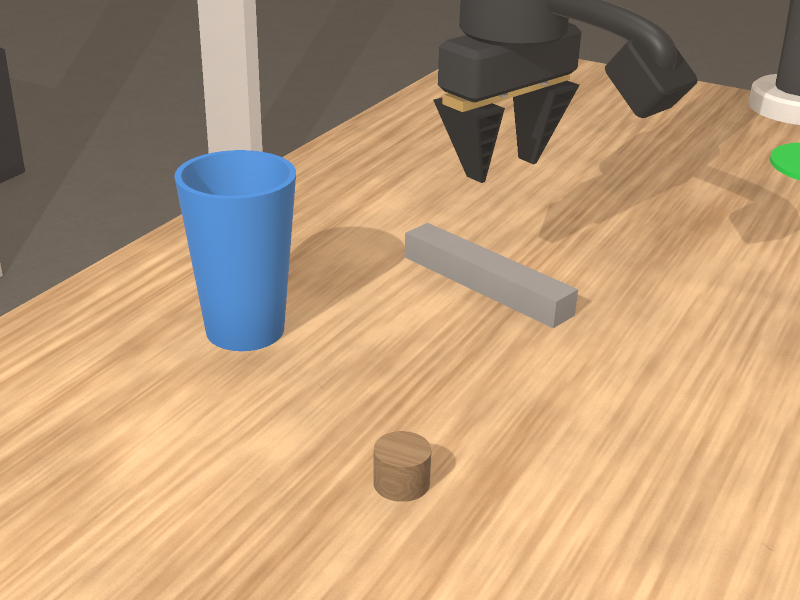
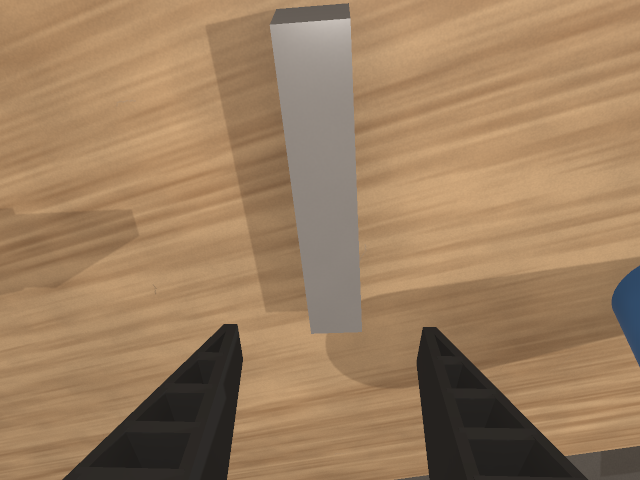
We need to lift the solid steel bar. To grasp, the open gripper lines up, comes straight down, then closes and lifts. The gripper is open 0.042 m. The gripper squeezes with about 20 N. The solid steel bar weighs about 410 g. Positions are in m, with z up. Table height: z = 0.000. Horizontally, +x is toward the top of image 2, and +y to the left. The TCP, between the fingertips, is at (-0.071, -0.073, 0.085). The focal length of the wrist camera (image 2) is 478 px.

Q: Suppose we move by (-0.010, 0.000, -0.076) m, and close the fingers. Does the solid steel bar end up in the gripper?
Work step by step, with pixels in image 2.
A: Open fingertips: (273, 201) and (386, 202)
Their height above the table: 0.008 m
Way in: clear.
The fingers overlap it by 0.011 m from their tips.
Width at the pads: 0.022 m
Once gripped, the pads press on it head-on.
Weight: about 410 g
Center of mass: (326, 198), 0.002 m horizontally from the middle of where it's gripped
The pads can hold that.
Answer: Yes

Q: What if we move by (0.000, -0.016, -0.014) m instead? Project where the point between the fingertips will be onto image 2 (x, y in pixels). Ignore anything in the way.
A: (393, 302)

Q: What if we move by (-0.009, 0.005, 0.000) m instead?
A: (306, 366)

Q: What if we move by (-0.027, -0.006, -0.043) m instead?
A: (348, 296)
